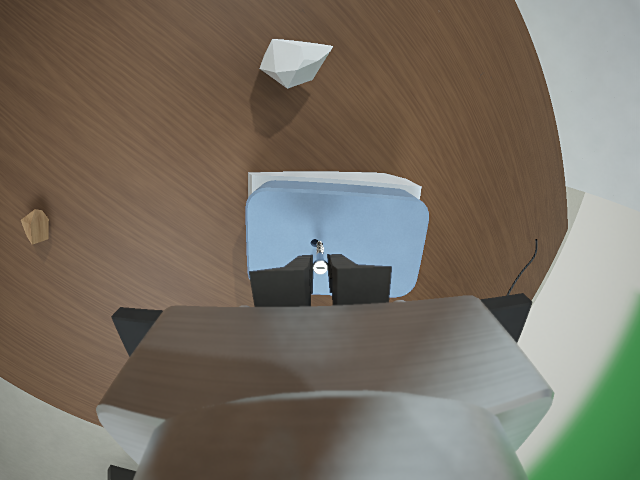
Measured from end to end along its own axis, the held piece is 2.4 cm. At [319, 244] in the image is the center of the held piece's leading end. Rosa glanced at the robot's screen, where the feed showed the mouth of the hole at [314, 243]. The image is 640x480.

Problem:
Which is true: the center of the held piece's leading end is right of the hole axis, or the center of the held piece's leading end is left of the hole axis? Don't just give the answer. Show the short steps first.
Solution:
Leading end at [319, 244], hole at [314, 243]
Gap along the axis ≈ 2.7 mm
Pushed straight in, it lands at [319, 241]
Its miss has a component of 5.0 px right
Scale that way ≈ 2.14 px/mm
Offset = 5.0 / 2.14 = 2.3 mm
=> Right
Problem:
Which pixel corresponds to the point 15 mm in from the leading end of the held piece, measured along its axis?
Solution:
[320, 257]
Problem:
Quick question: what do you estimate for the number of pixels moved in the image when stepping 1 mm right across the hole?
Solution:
2.1
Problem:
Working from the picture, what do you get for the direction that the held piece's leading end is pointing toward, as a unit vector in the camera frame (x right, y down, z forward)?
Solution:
[-0.01, -0.36, 0.93]
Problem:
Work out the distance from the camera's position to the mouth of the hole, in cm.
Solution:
13.2 cm
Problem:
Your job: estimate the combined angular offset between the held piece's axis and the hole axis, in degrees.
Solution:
1
